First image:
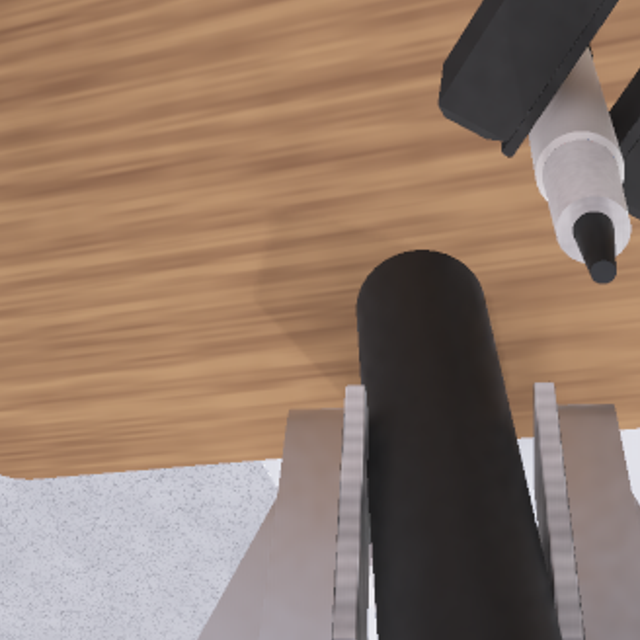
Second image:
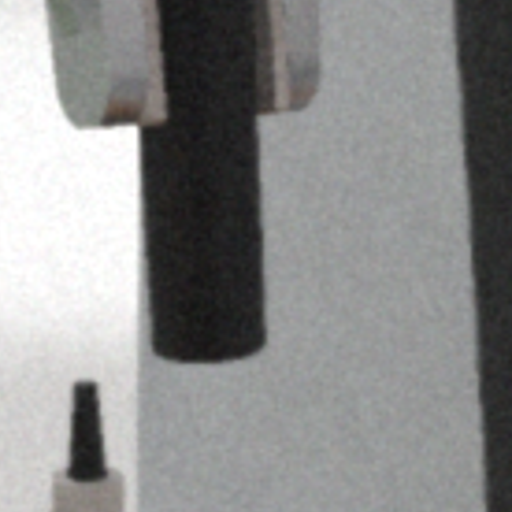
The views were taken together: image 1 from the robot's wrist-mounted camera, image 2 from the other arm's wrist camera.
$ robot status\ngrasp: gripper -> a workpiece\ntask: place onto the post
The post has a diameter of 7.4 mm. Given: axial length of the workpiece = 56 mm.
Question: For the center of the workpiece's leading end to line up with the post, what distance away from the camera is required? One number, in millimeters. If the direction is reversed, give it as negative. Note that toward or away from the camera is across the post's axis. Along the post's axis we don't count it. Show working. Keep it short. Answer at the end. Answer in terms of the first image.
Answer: The first image: leading end at [420, 307], post at [603, 272]
The second image: leading end at [209, 347], post at [85, 383]
Let g be the gap along the axis, d the offset away from the first image's camera, and s the offset to the right in the first image
s ≈ -15.7 mm
In the first image it looks -0.4 mm out along the axis: 0.44 g + 0.89 d + 0.11 s = -0.4
In the second image it looks 3.2 mm out along the axis: 0.96 g + 0.22 d - 0.16 s = 3.2
Solving: g = 0.4 mm, d = 1.3 mm
Answer: -1.3

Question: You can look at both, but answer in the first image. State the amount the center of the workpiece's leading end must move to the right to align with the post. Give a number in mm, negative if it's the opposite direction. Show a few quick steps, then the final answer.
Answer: Leading end at [420, 307], post at [603, 272]
Gap along the axis ≈ 0.5 mm
Pushed straight on, it lands at [420, 304]
Its miss has a component of 185.2 px to the left
Scale that way ≈ 11.78 px/mm
Offset = 185.2 / 11.78 = 15.7 mm
Answer: 15.7

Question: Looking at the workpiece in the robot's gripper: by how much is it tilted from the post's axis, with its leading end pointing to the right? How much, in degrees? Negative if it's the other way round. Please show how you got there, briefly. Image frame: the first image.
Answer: Leading end at [420, 307]
30 mm back along its center line: [448, 501]
If it were straight, that would be at [420, 501]
The difference has a component of 28.6 px to the right
At about 14.44 px/mm, that's 28.6 / 14.44 = 2.0 mm
Its rear end leans asin(2.0 / 30) = 4° that way, so its leading end points to the left
Answer: -4
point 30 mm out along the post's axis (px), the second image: [78, 40]
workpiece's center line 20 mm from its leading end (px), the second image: [198, 138]
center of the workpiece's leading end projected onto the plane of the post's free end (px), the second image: [208, 352]

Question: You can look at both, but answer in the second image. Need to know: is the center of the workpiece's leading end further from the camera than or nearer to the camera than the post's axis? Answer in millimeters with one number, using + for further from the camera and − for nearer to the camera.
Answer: 10.8
